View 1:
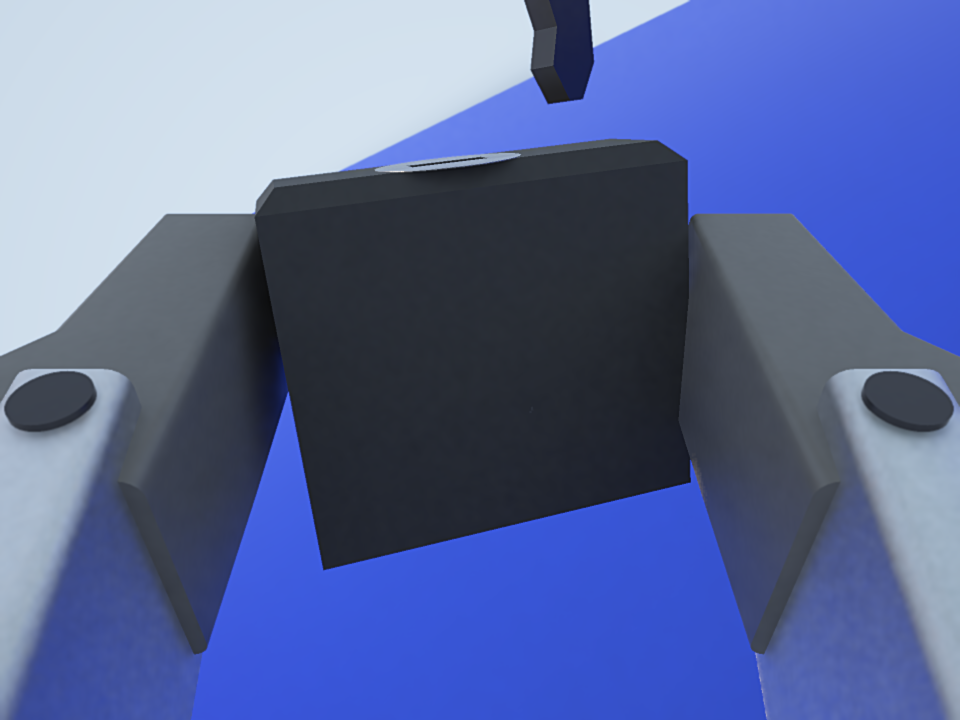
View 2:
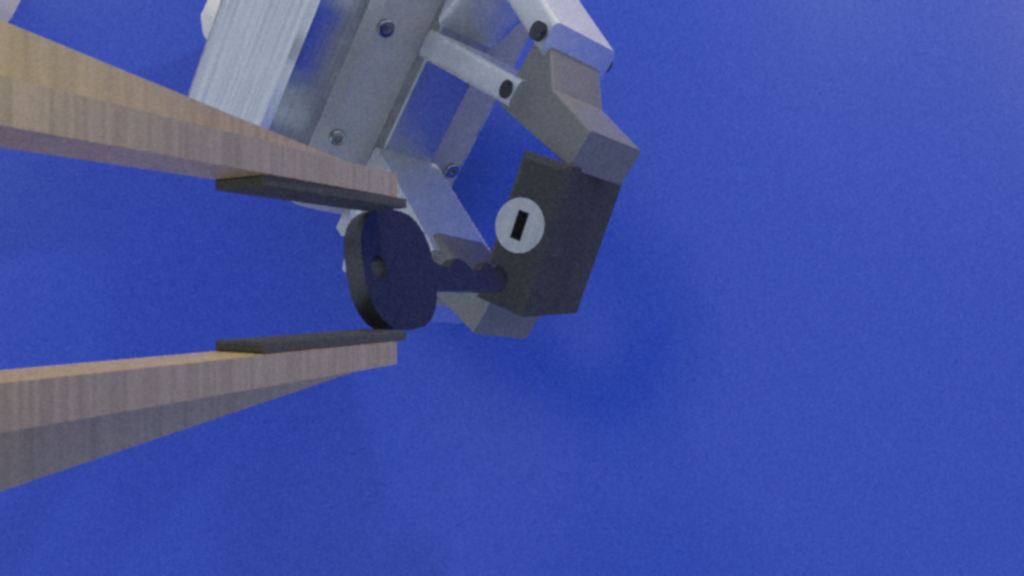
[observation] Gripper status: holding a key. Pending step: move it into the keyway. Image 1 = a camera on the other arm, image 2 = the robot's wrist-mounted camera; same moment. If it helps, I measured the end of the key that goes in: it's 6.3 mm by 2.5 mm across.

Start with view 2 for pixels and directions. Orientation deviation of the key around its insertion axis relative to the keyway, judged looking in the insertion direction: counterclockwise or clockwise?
counterclockwise
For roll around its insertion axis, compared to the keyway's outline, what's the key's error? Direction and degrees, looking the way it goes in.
Counterclockwise 32°
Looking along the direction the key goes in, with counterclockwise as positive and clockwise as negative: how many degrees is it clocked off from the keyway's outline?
32°
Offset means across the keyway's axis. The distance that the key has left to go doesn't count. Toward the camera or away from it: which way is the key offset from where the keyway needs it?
Away
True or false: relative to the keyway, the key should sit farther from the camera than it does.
False
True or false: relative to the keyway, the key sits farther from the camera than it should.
True
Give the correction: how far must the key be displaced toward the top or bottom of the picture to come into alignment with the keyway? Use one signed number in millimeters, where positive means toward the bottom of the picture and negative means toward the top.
-11.9 mm
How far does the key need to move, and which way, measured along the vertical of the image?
11.9 mm toward the top
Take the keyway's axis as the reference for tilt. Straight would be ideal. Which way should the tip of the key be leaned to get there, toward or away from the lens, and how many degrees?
Toward the lens, 2°
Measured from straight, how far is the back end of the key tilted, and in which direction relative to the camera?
2°, toward the camera
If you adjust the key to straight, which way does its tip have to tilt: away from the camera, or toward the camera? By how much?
Toward the camera, 2 degrees
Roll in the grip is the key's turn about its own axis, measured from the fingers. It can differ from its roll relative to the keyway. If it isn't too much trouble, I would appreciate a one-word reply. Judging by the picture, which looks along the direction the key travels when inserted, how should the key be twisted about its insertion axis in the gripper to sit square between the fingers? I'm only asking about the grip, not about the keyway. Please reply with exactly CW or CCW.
CW
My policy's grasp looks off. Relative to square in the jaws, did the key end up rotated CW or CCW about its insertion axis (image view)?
CCW
